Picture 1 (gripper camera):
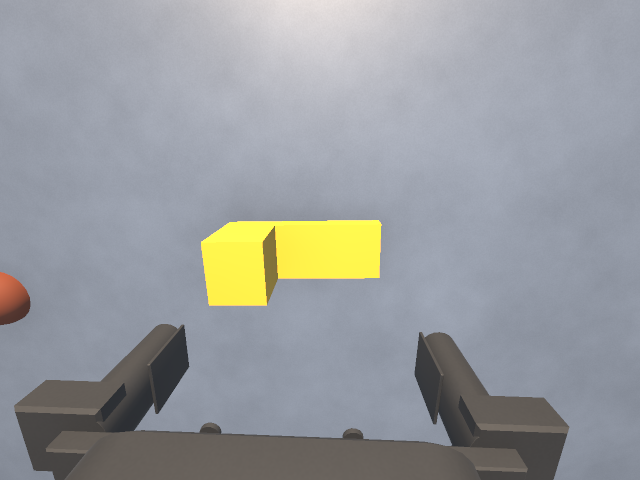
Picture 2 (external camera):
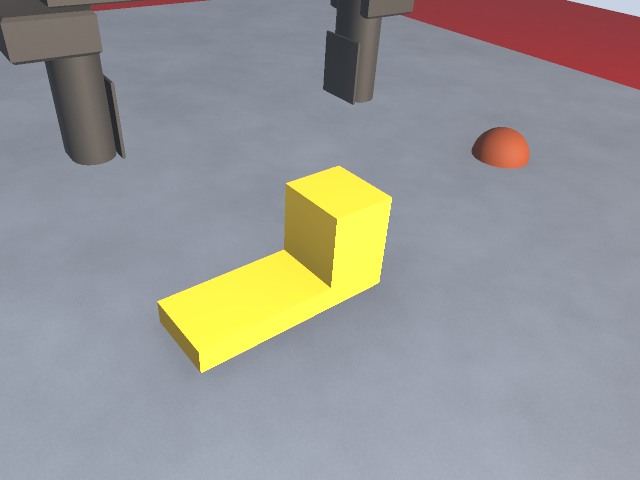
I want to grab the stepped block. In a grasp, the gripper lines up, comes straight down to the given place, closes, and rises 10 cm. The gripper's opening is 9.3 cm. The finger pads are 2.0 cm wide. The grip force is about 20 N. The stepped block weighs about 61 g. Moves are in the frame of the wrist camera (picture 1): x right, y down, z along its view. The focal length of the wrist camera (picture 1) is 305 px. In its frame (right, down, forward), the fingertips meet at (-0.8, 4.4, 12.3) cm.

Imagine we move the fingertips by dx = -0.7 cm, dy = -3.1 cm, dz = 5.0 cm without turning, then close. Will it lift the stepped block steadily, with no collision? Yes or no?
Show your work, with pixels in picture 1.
Open fingertips: (211, 260) and (375, 264)
Their height above the table: 2.1 cm
Way in: clear.
The fingers overlap it by 2.4 cm from their tips.
Width at the pads: 2.9 cm
Once gripped, the pads press on it head-on.
Weight: about 61 g
Center of mass: (275, 255), 1.5 cm horizontally from the middle of where it's gripped
The pads can hold that.
Answer: Yes

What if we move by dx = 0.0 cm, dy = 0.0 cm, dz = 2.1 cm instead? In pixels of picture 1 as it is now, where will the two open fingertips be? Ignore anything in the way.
(206, 330) and (402, 336)

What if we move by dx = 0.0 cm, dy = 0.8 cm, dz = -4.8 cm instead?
(102, 444) and (479, 459)
